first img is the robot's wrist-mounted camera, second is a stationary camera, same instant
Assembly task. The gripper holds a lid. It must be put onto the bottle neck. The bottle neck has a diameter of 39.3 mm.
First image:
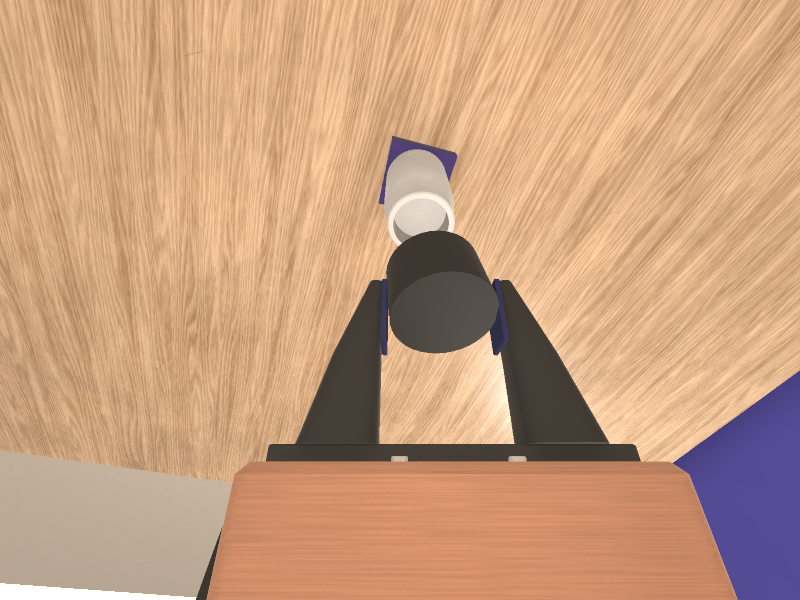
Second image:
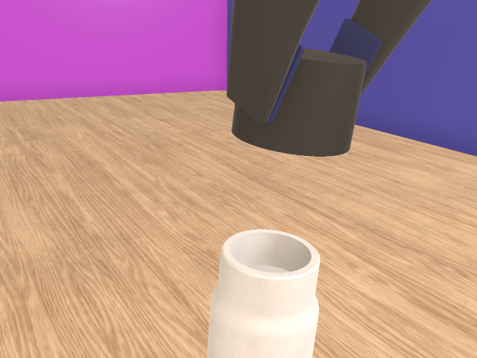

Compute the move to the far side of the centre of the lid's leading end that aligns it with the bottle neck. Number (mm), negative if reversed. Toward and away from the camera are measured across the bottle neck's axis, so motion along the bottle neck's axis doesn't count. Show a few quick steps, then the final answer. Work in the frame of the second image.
The second image: leading end at (290, 138), bottle neck at (270, 251)
The first image: leading end at (432, 272), bottle neck at (420, 225)
Let g be the gap along the axis, d the offset away from the second image's camera, and s the offset to the right in the second image
s ≈ 2.6 mm
In the second image it looks 41.6 mm out along the axis: 0.88 g + 0.48 d = 41.6
In the first image it looks 3.0 mm across the axis (right is positive): 0.88 d + 0.48 s = 3.0
Solving: g = 46.2 mm, d = 2.0 mm
Answer: -2.0
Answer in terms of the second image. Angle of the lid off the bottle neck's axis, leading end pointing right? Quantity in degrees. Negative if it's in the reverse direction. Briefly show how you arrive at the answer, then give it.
Leading end at (290, 138)
30 mm back along its center line: (303, 56)
If it were straight, that would be at (299, 56)
The difference has a component of 3.8 px right
At about 2.88 px/mm, that's 3.8 / 2.88 = 1.3 mm
Its back end leans asin(1.3 / 30) = 2° that way, so its leading end points left
Answer: -2
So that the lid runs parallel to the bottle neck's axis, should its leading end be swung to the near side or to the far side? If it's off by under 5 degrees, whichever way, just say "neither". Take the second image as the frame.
neither
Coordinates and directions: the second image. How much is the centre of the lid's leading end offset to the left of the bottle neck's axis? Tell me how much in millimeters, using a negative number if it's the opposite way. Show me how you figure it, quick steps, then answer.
Leading end at (290, 138), bottle neck at (270, 251)
Gap along the axis ≈ 46.2 mm
Pushed straight on, it lands at (277, 249)
Its miss has a component of 6.5 px right
Scale that way ≈ 2.53 px/mm
Offset = 6.5 / 2.53 = 2.6 mm
Answer: -2.6
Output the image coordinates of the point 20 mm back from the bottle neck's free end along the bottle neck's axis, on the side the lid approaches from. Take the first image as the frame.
(422, 242)
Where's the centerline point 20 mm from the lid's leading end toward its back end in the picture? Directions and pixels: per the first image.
(439, 299)
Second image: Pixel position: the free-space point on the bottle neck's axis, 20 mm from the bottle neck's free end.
(275, 205)
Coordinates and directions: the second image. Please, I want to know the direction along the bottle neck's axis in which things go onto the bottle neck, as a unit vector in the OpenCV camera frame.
[-0.08, 0.93, 0.37]
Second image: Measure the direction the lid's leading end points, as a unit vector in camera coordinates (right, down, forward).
[-0.13, 0.94, 0.31]
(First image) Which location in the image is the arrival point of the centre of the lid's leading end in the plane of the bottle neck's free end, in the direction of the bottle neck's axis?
(426, 226)
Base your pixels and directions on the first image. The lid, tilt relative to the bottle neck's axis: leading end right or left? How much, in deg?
Left, 4 degrees
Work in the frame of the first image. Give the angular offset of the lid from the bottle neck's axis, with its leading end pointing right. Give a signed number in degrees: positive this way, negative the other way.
-4
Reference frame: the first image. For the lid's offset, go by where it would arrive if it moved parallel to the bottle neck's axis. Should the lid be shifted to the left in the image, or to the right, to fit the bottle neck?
It should be shifted to the left.
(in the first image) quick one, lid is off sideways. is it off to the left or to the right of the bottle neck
to the right
